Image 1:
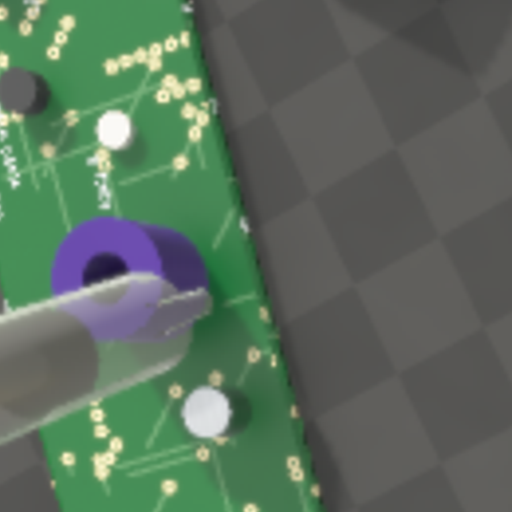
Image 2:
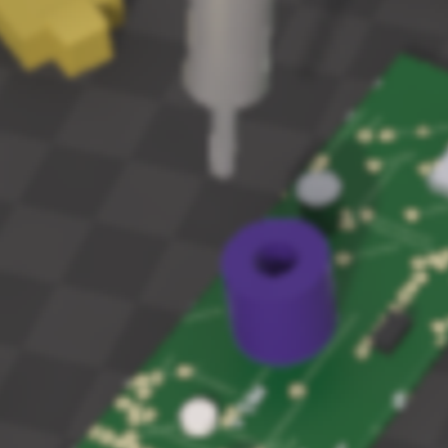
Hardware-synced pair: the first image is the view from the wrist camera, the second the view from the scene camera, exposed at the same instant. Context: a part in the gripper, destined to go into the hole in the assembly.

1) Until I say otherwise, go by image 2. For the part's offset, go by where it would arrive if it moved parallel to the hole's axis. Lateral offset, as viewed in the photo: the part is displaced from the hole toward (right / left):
Left
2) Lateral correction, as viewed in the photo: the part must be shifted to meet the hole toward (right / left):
Right
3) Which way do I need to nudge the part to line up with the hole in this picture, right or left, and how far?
Right, 6 mm
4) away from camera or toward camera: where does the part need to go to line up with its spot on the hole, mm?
toward camera, 16 mm
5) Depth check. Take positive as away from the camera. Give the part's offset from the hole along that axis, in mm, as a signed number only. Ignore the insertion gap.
+16
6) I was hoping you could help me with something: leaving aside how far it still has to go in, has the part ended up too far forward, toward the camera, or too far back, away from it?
back
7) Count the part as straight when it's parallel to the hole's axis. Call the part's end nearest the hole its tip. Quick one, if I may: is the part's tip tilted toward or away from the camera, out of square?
Toward
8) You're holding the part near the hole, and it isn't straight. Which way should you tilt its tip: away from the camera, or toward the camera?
away
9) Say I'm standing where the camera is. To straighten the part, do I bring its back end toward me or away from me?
Toward
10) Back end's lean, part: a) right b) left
a
